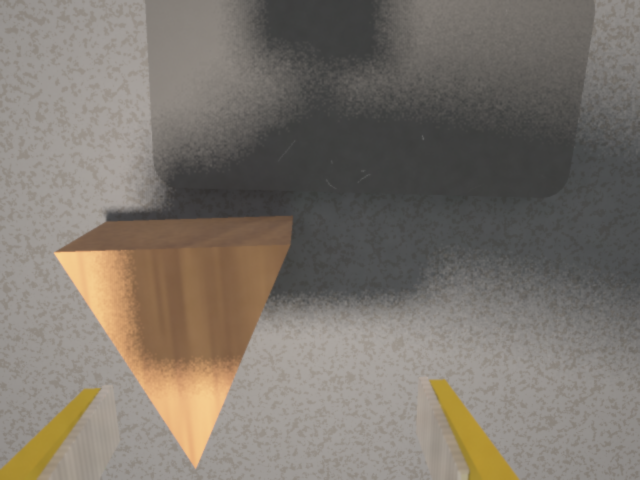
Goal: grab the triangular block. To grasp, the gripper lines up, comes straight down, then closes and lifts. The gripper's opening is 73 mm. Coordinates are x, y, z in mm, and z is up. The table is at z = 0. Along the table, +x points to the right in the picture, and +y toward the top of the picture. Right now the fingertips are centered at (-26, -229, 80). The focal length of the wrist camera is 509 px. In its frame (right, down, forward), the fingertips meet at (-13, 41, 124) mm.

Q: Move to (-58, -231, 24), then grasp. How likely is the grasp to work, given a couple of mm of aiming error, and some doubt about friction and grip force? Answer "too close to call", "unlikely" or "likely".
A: likely
